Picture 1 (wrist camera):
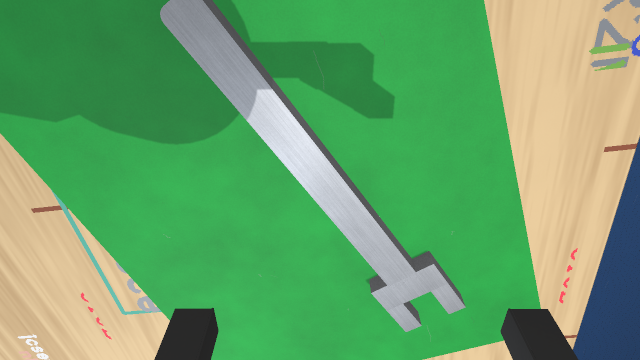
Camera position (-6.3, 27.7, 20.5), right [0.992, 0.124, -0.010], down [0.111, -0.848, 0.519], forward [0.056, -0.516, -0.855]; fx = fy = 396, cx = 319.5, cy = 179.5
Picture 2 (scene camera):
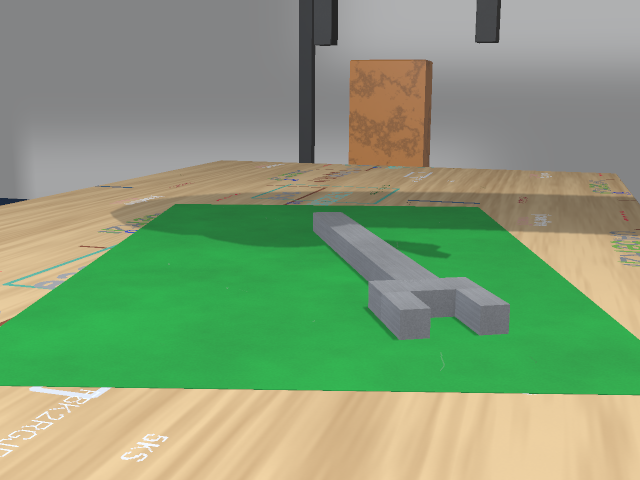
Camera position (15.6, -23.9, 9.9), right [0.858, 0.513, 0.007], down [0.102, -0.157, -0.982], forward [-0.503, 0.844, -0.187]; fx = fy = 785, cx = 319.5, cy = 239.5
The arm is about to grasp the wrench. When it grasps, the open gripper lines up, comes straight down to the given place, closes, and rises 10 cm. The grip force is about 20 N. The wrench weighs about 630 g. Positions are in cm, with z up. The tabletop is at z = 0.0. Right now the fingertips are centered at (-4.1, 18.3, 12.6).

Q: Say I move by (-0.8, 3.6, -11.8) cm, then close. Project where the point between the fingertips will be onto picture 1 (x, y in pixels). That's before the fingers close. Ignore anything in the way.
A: (339, 78)

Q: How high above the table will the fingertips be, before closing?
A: 0.8 cm

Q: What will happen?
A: A finger hits the wrench on the way in.
